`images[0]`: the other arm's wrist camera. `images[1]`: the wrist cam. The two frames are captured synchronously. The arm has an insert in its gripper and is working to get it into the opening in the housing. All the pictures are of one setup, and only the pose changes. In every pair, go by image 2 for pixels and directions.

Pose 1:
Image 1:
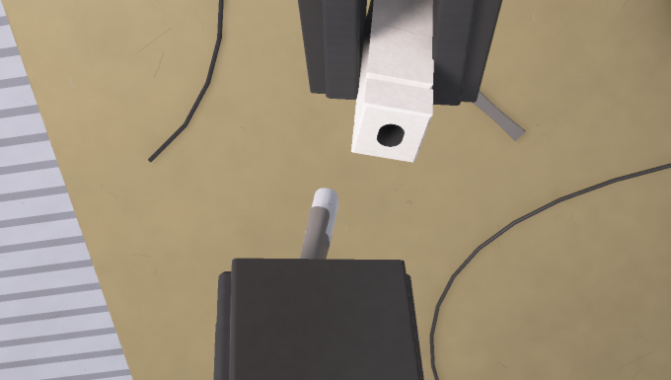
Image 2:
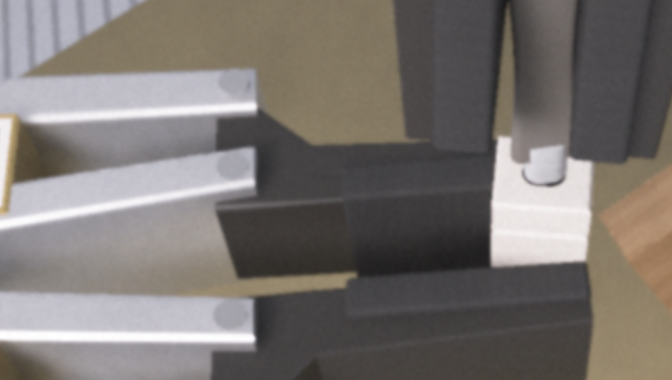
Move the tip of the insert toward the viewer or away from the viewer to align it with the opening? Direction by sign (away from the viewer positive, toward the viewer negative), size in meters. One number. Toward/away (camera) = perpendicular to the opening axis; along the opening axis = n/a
0.009

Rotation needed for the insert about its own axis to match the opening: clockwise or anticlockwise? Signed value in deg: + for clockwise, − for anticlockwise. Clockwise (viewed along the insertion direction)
12

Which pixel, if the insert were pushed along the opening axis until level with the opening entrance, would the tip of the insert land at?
(541, 232)

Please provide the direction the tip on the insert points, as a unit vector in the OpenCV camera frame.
[0.03, 0.43, 0.90]

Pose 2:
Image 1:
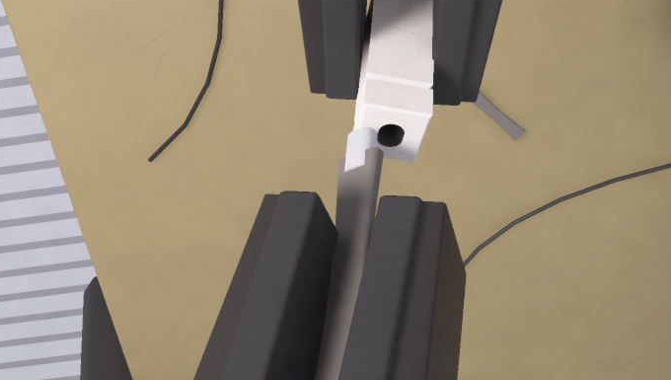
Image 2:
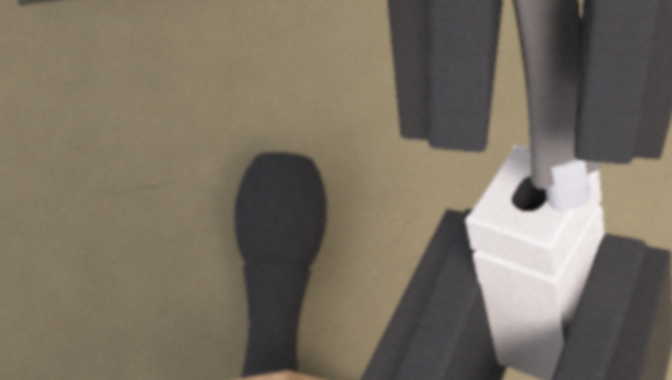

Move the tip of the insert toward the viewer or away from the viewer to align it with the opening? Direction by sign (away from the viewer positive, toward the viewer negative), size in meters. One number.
0.002

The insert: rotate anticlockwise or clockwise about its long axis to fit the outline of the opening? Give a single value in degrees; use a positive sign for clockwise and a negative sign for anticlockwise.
-45

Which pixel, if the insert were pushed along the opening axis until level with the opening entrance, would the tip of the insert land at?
(569, 199)

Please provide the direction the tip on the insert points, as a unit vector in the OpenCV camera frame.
[0.11, 0.61, 0.79]

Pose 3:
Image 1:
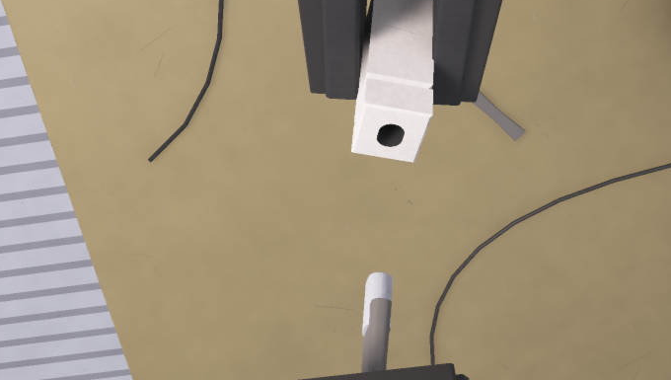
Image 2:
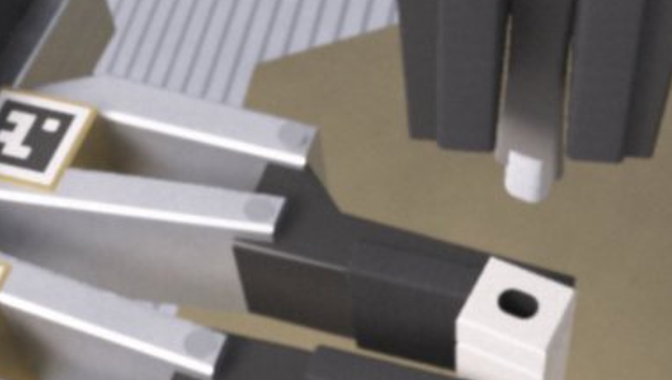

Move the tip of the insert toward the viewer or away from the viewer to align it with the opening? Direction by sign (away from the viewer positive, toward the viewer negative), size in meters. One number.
0.000

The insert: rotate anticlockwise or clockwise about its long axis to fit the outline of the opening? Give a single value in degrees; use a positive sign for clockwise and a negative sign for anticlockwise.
0

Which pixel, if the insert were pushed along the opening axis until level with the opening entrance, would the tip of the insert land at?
(517, 305)

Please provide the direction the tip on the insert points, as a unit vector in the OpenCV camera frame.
[-0.04, 0.55, 0.83]

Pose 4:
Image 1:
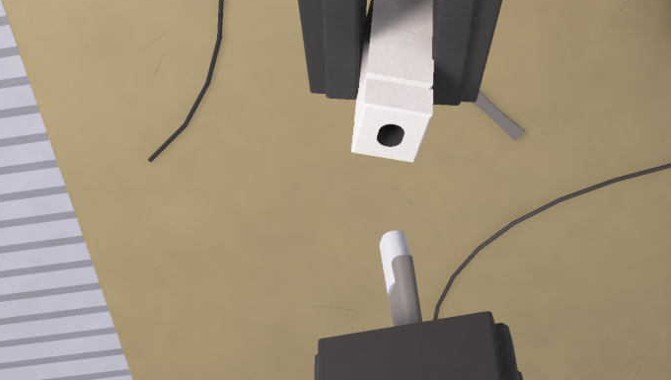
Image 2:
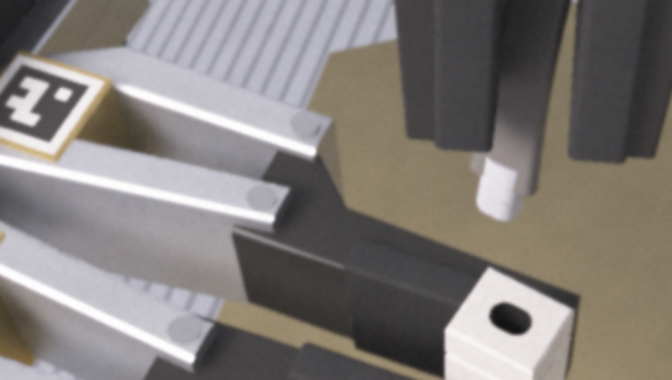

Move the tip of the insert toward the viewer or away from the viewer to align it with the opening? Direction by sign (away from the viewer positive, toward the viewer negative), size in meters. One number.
-0.002

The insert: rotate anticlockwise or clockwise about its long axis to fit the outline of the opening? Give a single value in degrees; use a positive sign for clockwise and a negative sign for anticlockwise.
0

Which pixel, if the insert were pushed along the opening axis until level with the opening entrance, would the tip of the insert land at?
(492, 304)

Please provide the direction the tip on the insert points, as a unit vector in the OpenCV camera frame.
[-0.14, 0.68, 0.72]

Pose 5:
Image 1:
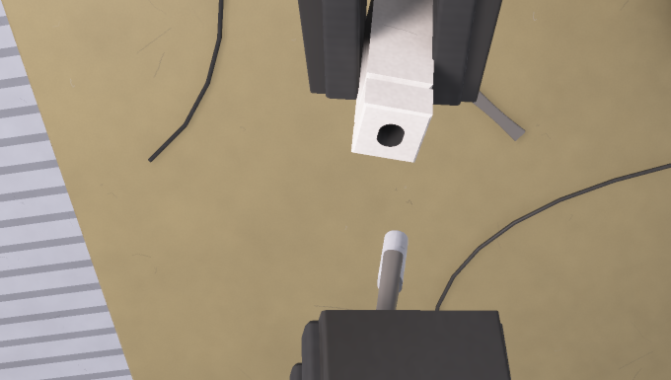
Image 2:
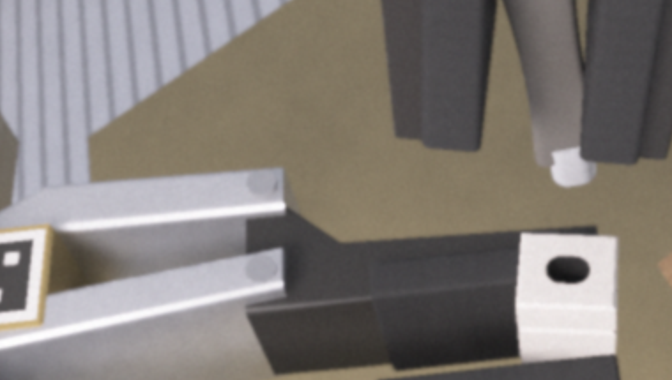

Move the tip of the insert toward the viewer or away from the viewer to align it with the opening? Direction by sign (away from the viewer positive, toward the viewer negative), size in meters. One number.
-0.002

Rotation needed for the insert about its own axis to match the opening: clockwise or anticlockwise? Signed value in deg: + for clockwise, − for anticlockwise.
10

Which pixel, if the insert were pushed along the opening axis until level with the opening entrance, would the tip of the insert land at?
(576, 256)

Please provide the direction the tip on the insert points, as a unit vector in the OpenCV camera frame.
[0.14, 0.44, 0.89]
